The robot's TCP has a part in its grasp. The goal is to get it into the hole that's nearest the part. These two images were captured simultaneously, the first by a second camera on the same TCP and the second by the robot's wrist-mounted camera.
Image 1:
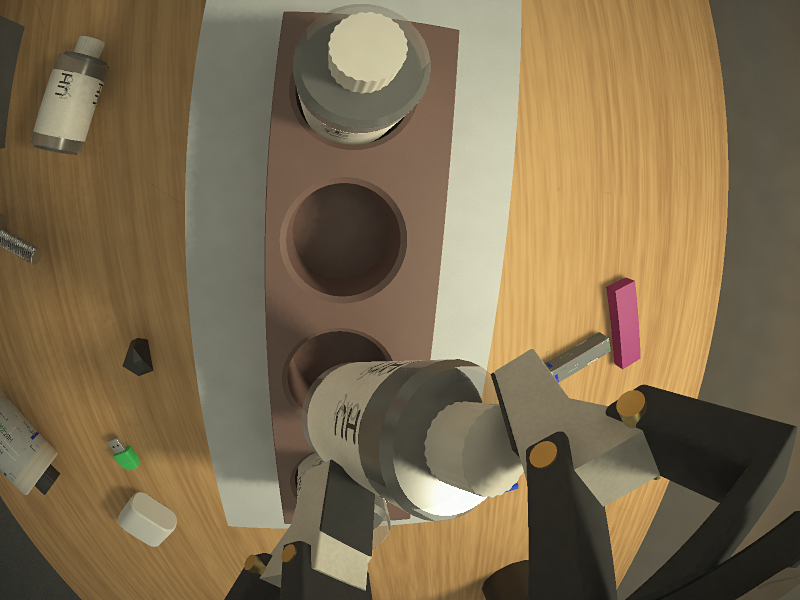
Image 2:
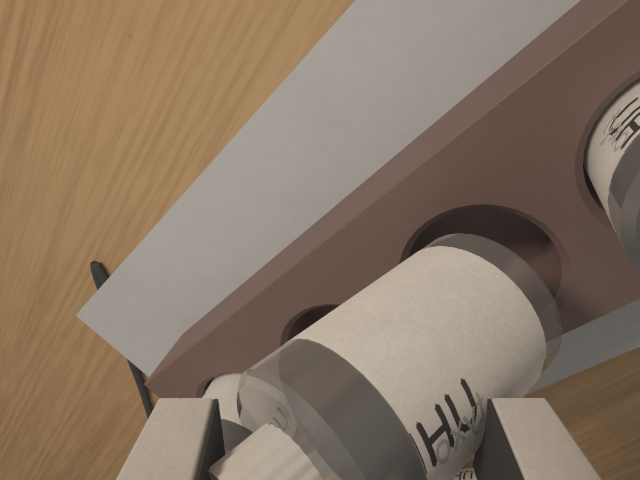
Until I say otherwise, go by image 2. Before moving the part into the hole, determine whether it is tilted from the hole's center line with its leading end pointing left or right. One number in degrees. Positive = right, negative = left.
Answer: 32
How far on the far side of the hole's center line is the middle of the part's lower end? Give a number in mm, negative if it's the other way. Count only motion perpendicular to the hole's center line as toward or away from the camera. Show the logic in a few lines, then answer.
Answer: Image 2: leading end at [485, 302], hole at [480, 278]
Image 1: leading end at [351, 415], hole at [339, 381]
Let g be the gap along the axis, d the offset away from image 2's camera, and s the offset to the right in image 2
s ≈ 1.0 mm
In image 2 it looks 5.6 mm out along the axis: 0.55 g + 0.84 d - 0.01 s = 5.6
In image 1 it looks 12.2 mm out along the axis: 0.48 g - 0.6 d + 0.65 s = 12.2
Solving: g = 17.8 mm, d = -5.0 mm
=> -5.0
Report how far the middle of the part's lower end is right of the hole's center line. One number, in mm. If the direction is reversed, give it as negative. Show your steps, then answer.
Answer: Leading end at [485, 302], hole at [480, 278]
Gap along the axis ≈ 17.9 mm
Pushed straight in, it lands at [484, 262]
Its miss has a component of 4.0 px right
Scale that way ≈ 3.97 px/mm
Offset = 4.0 / 3.97 = 1.0 mm
=> 1.0
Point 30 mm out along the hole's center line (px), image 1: [344, 426]
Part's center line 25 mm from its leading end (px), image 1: [385, 425]
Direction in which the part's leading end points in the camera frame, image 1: [-0.50, 0.15, 0.85]
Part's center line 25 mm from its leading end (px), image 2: [419, 361]
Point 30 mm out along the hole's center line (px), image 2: [480, 354]
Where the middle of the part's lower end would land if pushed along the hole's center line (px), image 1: [348, 390]
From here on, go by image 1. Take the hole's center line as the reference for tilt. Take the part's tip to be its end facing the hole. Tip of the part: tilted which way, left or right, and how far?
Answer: 22° to the left
